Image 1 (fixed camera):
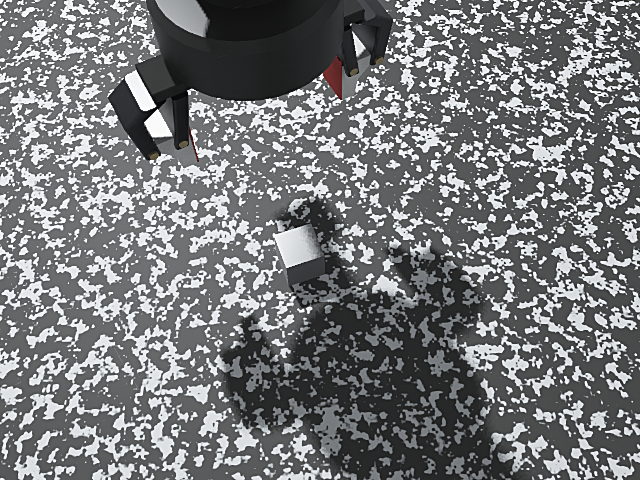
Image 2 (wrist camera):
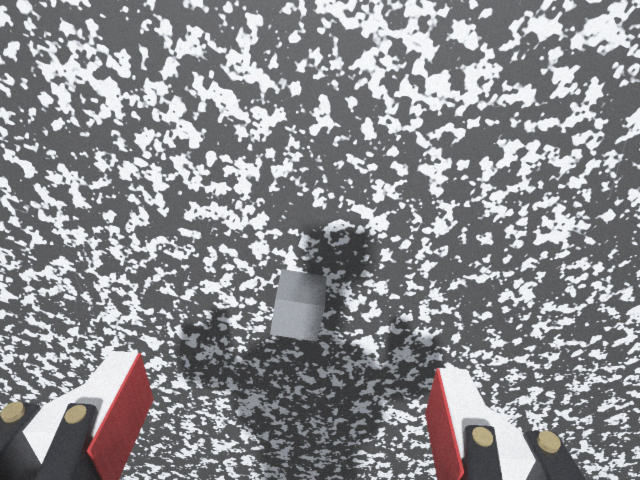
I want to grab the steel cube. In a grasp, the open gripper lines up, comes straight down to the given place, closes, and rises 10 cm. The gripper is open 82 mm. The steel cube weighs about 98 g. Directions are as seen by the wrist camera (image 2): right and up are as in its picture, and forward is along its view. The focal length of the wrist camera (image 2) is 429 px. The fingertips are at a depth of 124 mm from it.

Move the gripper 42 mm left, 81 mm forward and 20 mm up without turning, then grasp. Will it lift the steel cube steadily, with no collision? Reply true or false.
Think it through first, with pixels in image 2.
Open fingertips: [128, 281] and [298, 289]
Their height above the table: 16 mm
Way in: a finger hits the steel cube at [297, 301].
Answer: false

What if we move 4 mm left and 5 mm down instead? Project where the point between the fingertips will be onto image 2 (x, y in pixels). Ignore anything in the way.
[272, 402]

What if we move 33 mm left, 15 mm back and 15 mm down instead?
[155, 461]

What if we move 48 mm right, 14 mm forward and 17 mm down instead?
[438, 424]

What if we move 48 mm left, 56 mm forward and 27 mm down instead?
[183, 404]
